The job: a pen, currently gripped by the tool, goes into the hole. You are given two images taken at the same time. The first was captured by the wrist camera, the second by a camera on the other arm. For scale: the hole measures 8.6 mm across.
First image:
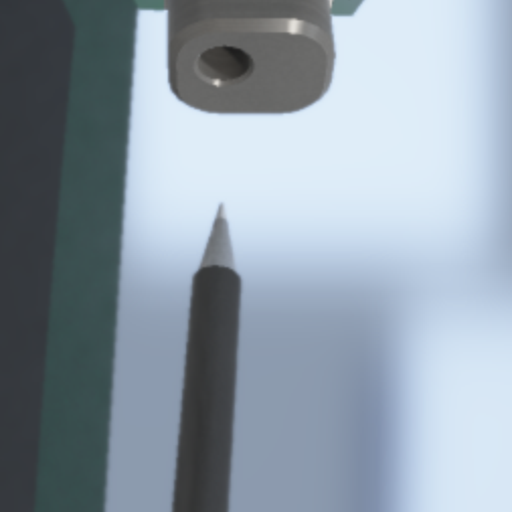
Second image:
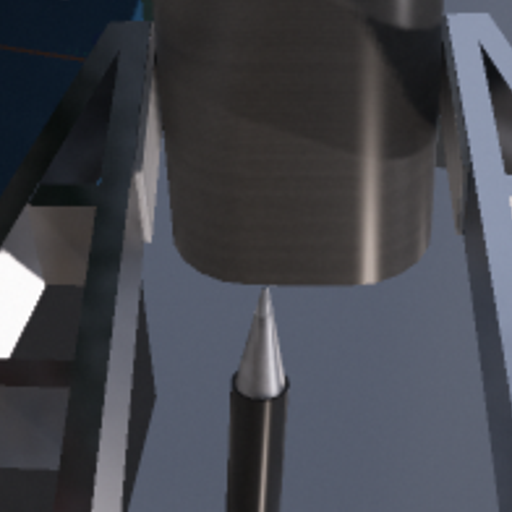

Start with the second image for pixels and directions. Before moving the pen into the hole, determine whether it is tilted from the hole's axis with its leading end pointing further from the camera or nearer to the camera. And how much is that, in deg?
further, 8°

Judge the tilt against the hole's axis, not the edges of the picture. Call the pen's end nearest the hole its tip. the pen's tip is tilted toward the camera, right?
no

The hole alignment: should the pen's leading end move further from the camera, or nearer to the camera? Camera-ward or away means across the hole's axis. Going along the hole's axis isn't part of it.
nearer

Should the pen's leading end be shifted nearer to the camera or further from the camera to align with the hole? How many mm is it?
nearer, 11.2 mm
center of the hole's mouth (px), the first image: (223, 66)
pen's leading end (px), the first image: (222, 203)
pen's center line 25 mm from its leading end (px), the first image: (213, 330)
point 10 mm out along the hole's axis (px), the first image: (225, 113)
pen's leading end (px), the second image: (265, 287)
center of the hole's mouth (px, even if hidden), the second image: (260, 232)
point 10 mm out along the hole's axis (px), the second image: (262, 297)
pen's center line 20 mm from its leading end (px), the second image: (258, 406)
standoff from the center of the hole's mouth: 19.6 mm
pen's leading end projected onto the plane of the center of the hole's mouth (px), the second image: (260, 166)
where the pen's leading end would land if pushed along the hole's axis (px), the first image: (220, 109)
